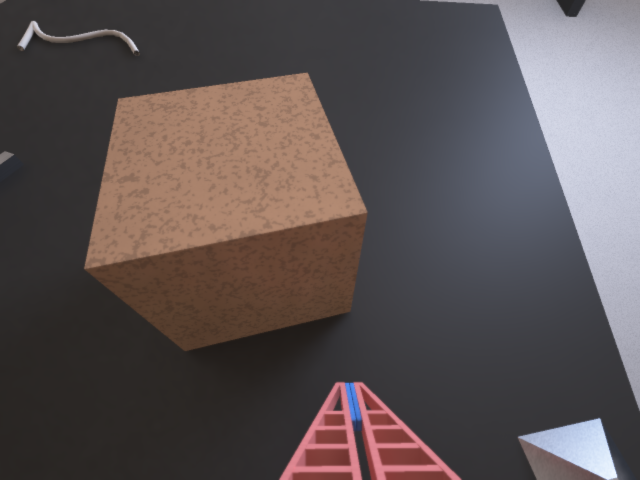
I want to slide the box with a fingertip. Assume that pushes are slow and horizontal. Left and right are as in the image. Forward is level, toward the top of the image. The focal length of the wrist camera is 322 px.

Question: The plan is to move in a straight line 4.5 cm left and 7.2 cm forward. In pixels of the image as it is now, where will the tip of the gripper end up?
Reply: (259, 244)

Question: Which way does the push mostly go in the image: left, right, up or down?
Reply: up

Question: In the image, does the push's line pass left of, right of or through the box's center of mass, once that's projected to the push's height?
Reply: Through it

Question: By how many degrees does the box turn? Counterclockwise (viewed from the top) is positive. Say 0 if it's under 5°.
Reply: 0

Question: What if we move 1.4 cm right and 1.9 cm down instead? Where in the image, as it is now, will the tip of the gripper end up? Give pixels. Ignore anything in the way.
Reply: (375, 395)

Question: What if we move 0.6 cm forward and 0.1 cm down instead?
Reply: (348, 373)
